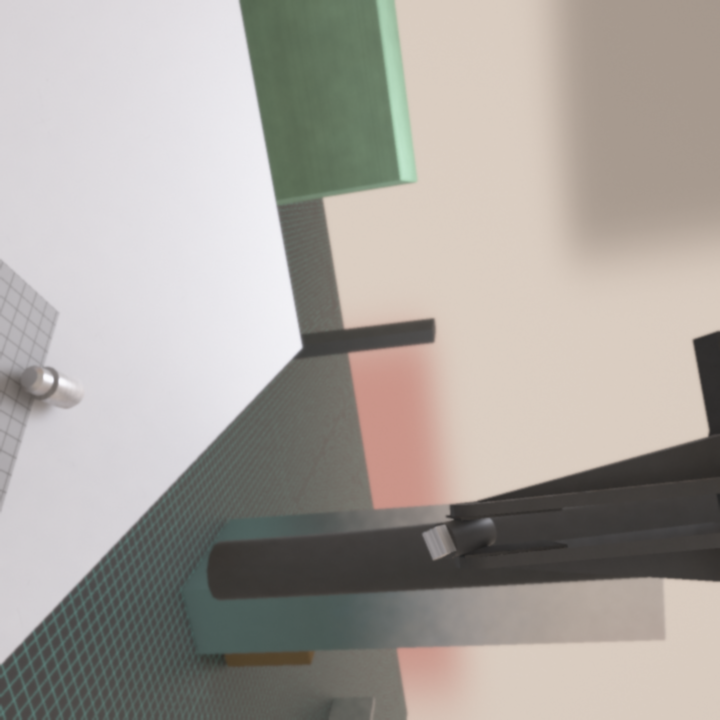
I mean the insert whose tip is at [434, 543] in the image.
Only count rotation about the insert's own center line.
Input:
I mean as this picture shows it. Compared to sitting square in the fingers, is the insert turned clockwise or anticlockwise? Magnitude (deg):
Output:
anticlockwise, 21°
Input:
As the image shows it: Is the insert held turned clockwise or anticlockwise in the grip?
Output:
anticlockwise
